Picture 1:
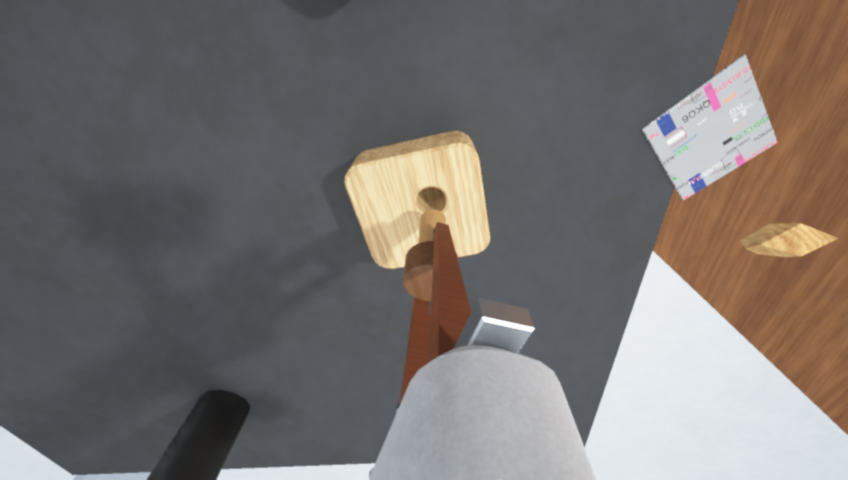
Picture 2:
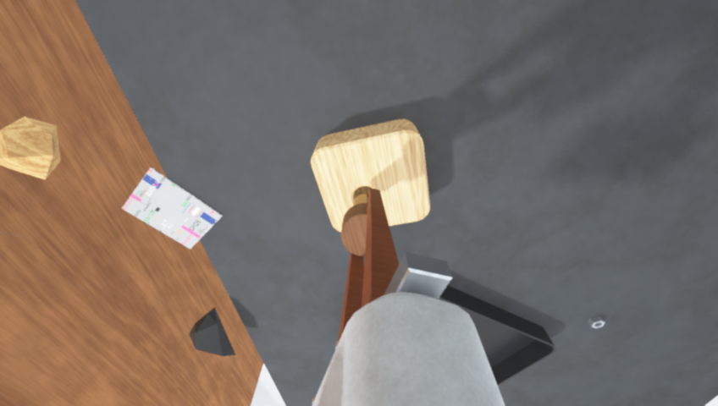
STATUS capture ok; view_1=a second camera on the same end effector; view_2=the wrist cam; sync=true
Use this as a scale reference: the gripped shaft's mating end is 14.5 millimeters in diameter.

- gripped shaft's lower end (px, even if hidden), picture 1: (433, 217)
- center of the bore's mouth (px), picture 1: (431, 202)
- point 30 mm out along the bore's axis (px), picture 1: (431, 227)
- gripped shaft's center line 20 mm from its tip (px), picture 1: (432, 242)
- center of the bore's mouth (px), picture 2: (365, 197)
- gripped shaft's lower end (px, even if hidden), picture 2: (363, 202)
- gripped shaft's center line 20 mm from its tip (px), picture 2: (364, 214)
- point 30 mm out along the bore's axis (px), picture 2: (365, 221)
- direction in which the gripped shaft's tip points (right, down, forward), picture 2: [-0.02, -0.36, 0.93]
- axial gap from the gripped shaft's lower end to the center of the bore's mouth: 12.7 mm
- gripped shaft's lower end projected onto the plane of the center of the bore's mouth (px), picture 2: (363, 193)
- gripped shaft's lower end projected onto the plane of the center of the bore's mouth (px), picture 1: (432, 207)
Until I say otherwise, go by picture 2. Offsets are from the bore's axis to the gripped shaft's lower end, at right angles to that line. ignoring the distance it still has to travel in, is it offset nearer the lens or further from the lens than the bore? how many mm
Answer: nearer the lens, 3.5 mm
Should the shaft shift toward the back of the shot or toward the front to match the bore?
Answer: Toward the back
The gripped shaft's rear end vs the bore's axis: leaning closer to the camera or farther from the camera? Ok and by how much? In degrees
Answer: 10.7 degrees closer
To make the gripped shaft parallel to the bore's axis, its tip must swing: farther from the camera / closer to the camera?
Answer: closer
